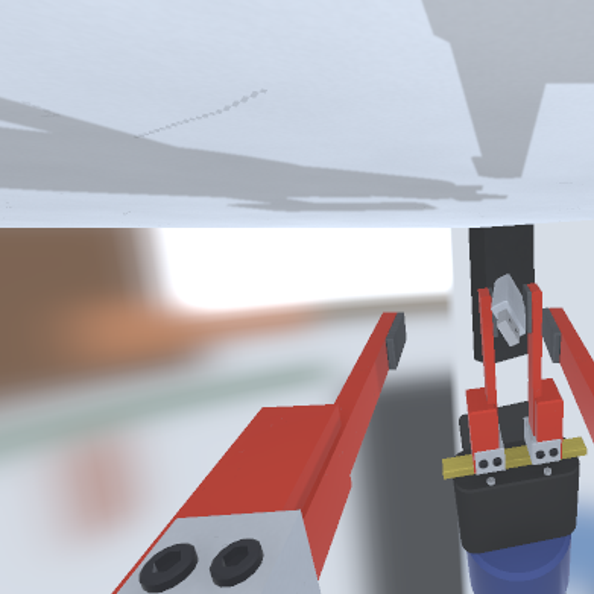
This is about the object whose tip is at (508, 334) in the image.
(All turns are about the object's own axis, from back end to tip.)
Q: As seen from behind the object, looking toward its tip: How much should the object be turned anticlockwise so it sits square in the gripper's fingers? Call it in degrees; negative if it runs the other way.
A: +27
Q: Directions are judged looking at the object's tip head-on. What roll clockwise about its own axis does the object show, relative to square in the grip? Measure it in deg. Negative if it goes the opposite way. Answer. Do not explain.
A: -27
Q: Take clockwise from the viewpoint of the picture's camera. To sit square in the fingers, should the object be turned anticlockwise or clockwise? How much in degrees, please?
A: clockwise, 27 degrees
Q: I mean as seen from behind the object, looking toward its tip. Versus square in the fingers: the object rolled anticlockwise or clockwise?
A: clockwise
